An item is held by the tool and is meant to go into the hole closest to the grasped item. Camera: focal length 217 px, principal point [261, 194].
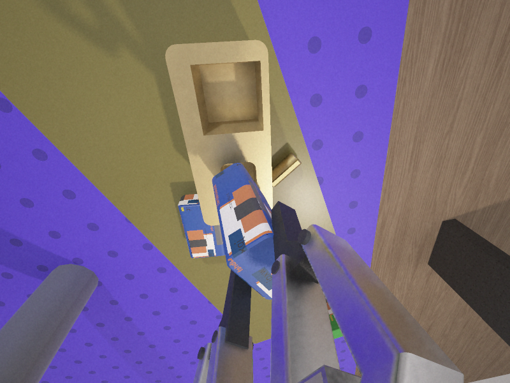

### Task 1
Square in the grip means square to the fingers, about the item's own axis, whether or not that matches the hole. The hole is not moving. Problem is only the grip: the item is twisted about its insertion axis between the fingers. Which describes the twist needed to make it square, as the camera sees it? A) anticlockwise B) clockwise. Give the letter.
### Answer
A

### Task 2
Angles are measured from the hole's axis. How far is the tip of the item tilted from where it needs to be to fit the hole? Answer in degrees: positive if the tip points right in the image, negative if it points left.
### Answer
-9.0°

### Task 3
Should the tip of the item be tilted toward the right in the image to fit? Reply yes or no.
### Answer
yes

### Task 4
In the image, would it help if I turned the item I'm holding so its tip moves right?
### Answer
Yes

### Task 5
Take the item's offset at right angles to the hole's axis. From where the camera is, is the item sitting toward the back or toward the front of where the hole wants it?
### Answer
front

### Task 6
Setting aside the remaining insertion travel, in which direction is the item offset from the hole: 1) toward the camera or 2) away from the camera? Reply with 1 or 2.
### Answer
1

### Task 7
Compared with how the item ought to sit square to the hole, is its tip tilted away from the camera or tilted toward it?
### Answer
Toward it

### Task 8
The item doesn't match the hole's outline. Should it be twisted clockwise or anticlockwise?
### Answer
clockwise

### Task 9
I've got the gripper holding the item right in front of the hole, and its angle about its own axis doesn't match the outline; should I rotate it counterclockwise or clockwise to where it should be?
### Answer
Rotate it 26.0° clockwise.
